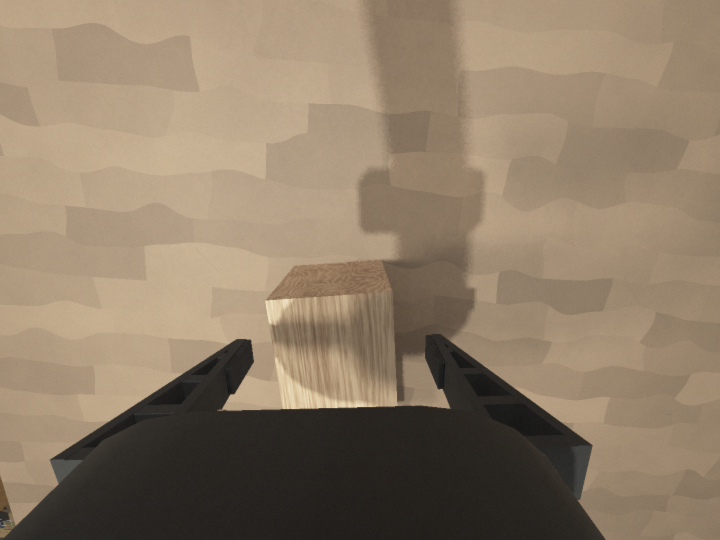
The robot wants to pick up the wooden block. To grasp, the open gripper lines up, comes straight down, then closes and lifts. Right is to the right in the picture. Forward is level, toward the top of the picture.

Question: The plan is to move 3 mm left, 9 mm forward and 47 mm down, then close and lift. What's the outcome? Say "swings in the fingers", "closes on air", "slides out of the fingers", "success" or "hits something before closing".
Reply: success

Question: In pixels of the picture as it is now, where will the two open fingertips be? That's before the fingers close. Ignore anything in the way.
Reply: (274, 291) and (400, 288)
